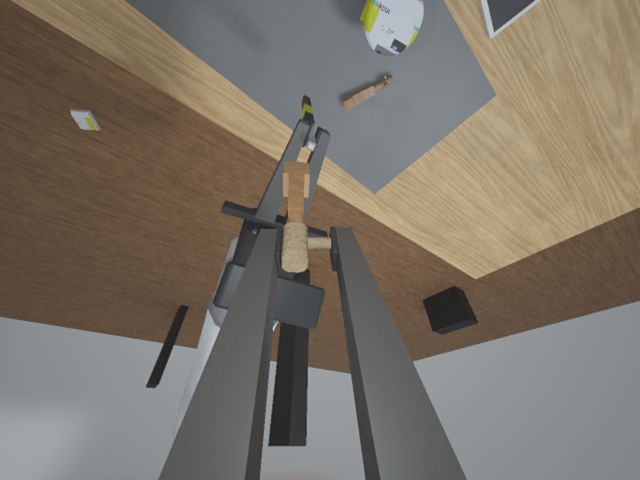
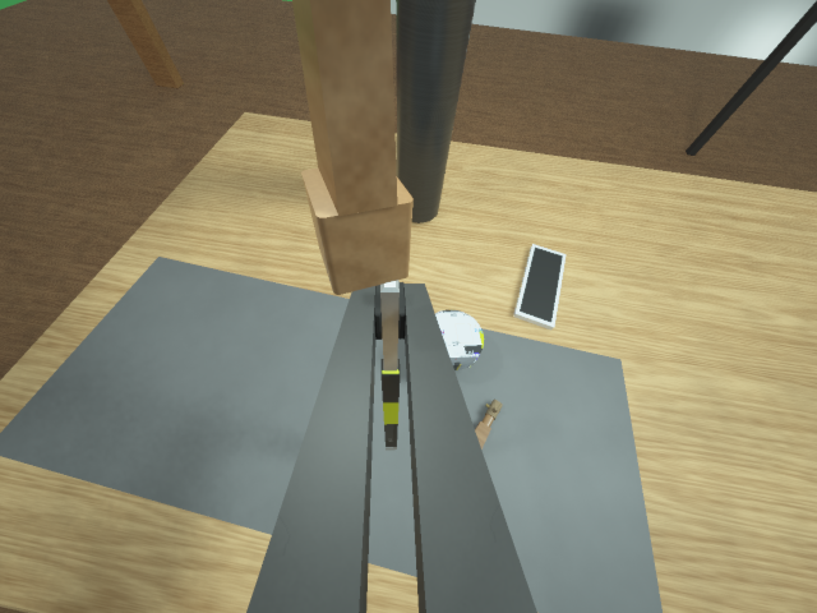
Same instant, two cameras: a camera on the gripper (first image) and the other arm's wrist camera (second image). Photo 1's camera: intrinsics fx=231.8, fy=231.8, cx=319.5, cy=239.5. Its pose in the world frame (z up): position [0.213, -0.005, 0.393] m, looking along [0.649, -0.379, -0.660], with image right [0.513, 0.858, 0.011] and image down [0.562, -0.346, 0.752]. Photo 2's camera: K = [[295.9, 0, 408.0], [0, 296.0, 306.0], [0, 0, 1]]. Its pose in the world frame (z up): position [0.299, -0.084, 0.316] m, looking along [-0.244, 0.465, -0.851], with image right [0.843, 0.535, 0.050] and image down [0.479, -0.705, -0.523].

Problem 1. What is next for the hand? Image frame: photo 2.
Roll the held part 19° clockwise, as seen from its back end. Shift the held part 5.9 mm to the right and 11.9 mm further from the camera. Then guide it straight on.
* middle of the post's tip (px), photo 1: (311,146)
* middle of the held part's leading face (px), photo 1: (296,173)
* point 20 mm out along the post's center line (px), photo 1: (312,159)
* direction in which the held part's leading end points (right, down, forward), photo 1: [-0.07, -0.66, 0.75]
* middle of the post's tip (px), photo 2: (389,283)
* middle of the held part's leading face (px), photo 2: (362,262)
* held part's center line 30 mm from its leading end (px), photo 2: (343,69)
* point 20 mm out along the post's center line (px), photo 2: (389,218)
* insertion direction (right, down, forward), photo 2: [-0.04, 0.64, 0.77]
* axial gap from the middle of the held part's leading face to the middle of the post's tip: 18.3 mm
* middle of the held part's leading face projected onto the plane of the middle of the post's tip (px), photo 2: (368,319)
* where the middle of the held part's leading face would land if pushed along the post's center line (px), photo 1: (296,160)
